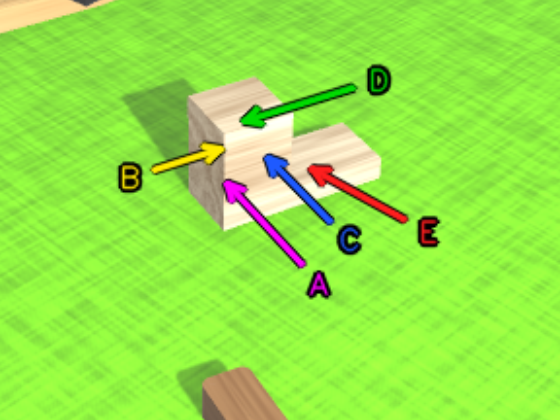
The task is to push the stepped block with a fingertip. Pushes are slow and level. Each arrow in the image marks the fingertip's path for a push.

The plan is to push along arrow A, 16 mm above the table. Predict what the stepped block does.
It slides, and turns clockwise by about 25° (seen from above).
